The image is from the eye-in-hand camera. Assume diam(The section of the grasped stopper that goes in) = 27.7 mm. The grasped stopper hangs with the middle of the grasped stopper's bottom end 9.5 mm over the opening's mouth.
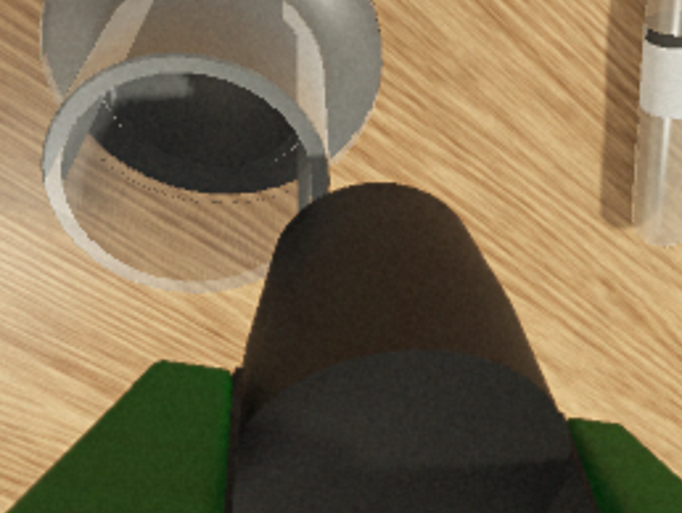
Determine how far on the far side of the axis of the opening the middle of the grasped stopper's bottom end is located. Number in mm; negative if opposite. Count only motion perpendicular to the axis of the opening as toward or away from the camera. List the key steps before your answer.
Leading end at (374, 269), opening at (190, 184)
Gap along the axis ≈ 9.5 mm
Pushed straight in, it lands at (368, 224)
Its miss has a component of 33.6 px further from the camera
Scale that way ≈ 6.99 px/mm
Offset = 33.6 / 6.99 = 4.8 mm
Answer: 4.8

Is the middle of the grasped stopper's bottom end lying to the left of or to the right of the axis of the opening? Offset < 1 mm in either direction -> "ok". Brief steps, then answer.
Leading end at (374, 269), opening at (190, 184)
Gap along the axis ≈ 9.5 mm
Pushed straight in, it lands at (368, 224)
Its miss has a component of 179.7 px to the right
Scale that way ≈ 8.37 px/mm
Offset = 179.7 / 8.37 = 21.5 mm
Answer: Right

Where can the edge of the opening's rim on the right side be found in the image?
(311, 189)

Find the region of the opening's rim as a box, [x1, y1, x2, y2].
[61, 72, 311, 281]

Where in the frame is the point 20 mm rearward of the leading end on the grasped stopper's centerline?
(390, 394)

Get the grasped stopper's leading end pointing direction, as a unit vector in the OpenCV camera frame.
[-0.14, -0.52, 0.84]

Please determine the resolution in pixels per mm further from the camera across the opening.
7.3

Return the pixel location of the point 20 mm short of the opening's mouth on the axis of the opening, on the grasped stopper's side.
(166, 289)

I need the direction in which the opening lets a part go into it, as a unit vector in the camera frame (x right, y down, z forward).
[-0.14, -0.52, 0.84]

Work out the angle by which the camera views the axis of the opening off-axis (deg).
31°

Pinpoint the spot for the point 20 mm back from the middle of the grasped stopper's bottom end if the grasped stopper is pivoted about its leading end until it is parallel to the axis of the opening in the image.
(390, 394)
